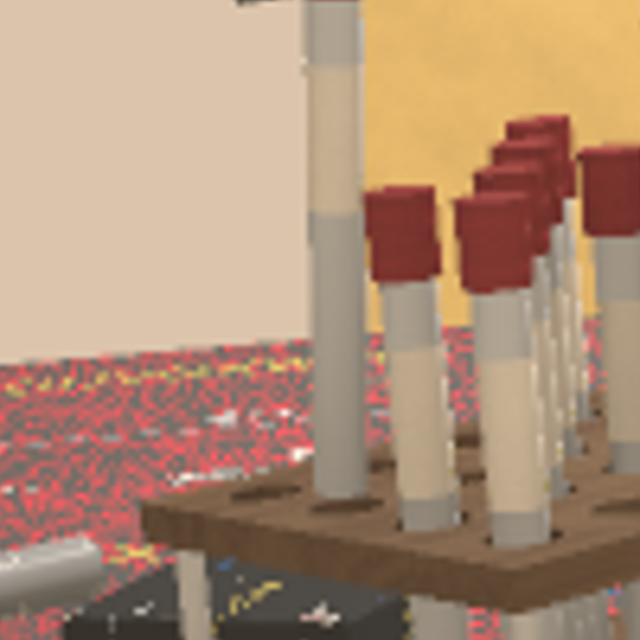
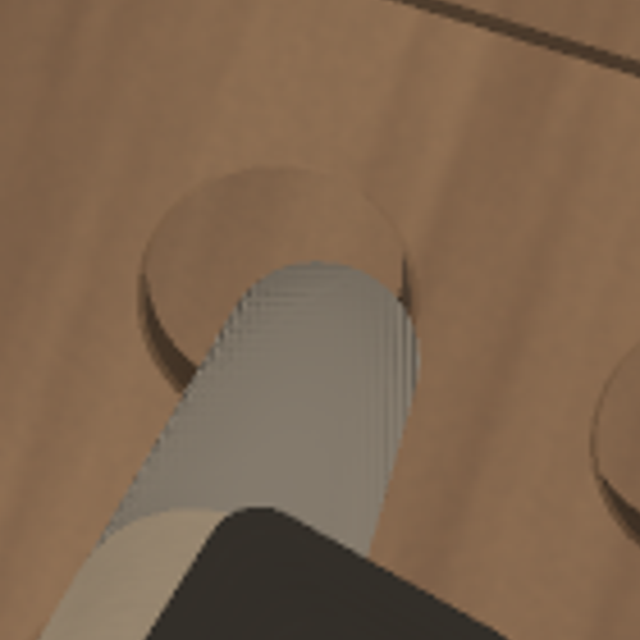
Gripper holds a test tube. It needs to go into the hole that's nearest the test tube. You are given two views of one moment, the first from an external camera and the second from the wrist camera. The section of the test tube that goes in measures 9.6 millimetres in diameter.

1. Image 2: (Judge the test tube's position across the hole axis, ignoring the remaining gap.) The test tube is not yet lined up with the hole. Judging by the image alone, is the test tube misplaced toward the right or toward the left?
Toward the right
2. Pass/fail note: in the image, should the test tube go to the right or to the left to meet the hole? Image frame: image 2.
To the left
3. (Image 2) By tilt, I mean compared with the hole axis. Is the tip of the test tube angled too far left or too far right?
Too far right
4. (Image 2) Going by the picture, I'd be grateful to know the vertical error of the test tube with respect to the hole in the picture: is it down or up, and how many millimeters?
Down, 2.3 mm
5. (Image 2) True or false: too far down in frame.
True
